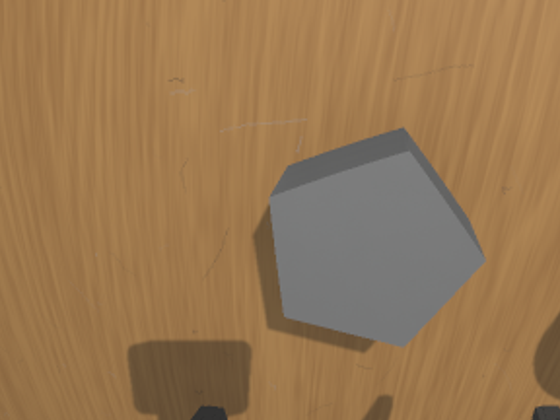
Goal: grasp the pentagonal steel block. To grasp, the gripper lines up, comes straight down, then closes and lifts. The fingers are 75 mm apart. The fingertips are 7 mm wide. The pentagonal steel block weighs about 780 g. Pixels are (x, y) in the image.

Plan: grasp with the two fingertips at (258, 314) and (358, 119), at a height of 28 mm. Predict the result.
It slips out as the fingers close.
